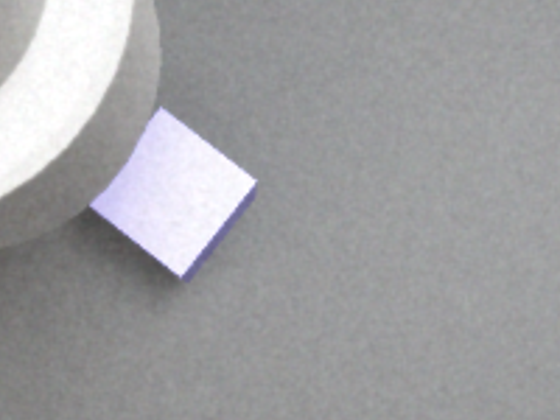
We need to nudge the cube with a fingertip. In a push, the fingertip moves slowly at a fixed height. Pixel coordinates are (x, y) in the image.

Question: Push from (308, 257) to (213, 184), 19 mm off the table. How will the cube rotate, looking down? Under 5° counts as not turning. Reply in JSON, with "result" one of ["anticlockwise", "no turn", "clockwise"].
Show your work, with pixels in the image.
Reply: In the image, it goes mostly left.
The center of mass is at (175, 198).
The push's line passes above the center of mass.
Pushing left, above the center of mass, turns it counterclockwise.
Answer: {"result": "anticlockwise"}
